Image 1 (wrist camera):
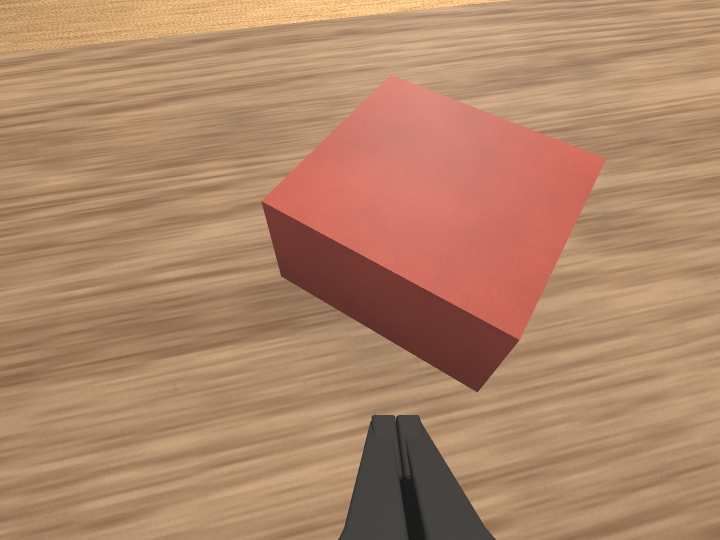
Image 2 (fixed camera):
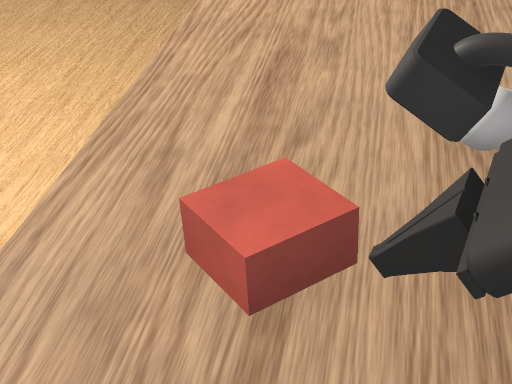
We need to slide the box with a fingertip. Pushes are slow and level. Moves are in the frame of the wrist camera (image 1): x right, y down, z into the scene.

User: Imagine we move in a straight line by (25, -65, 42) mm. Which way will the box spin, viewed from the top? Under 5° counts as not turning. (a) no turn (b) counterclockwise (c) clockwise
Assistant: b
